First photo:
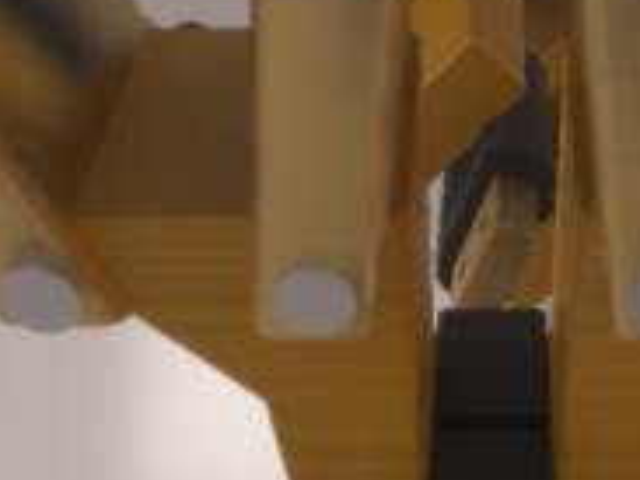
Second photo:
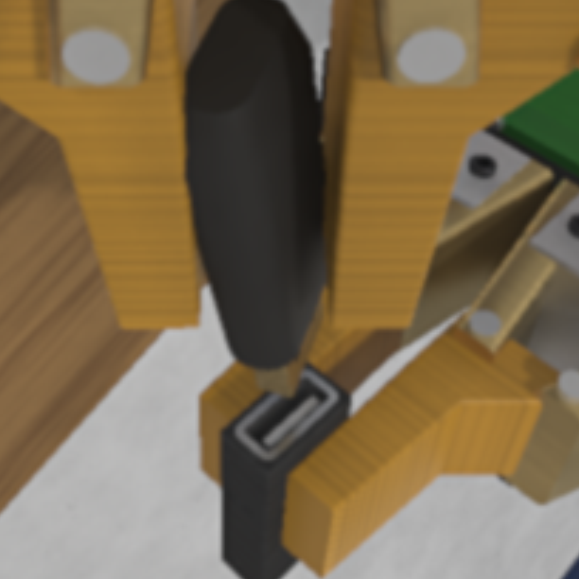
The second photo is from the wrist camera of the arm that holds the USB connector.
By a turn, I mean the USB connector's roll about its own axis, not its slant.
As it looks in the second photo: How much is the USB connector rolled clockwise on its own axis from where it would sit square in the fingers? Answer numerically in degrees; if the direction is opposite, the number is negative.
21

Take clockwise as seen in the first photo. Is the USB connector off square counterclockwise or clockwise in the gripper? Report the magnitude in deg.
21° counterclockwise

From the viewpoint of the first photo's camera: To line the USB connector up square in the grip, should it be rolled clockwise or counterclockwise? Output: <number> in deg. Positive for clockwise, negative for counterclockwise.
21

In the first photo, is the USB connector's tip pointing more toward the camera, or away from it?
Toward

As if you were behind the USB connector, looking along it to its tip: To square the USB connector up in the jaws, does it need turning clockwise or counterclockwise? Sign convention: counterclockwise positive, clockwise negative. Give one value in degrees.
21
